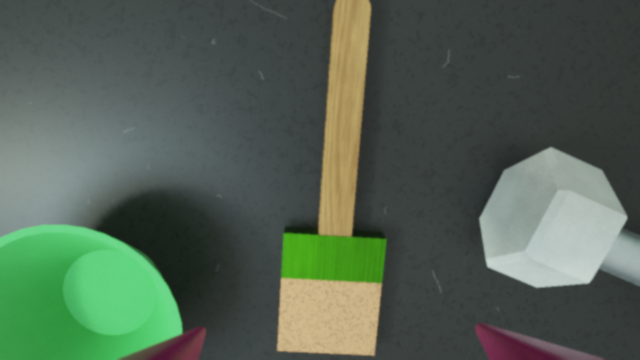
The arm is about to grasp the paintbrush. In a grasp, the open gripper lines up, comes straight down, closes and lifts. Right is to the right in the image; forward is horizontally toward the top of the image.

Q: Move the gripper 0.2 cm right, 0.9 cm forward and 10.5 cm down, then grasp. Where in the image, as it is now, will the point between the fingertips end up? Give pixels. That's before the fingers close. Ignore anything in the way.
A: (332, 215)

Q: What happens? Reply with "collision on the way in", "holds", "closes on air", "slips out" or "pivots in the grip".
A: slips out

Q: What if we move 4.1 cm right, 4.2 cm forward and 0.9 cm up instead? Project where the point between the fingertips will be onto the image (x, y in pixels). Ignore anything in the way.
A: (489, 208)

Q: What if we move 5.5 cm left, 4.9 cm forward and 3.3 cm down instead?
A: (188, 165)

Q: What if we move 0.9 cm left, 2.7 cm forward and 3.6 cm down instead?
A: (312, 217)
